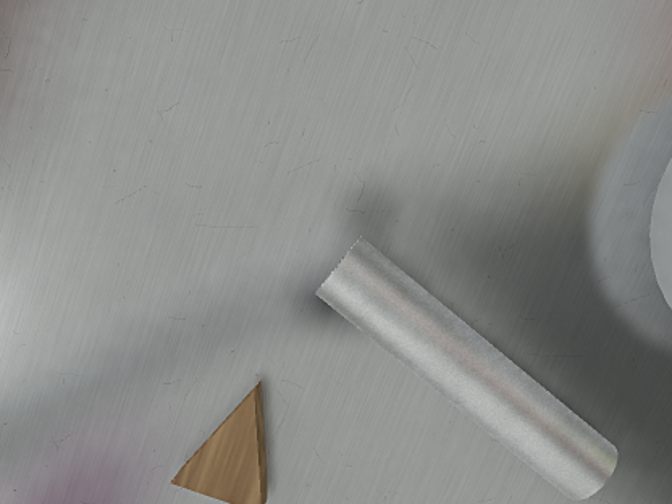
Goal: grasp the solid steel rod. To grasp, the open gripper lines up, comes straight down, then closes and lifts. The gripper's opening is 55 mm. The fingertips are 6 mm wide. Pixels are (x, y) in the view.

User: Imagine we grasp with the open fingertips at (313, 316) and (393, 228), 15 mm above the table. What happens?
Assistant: It swings in the fingers, since they grip too far from its center of mass.
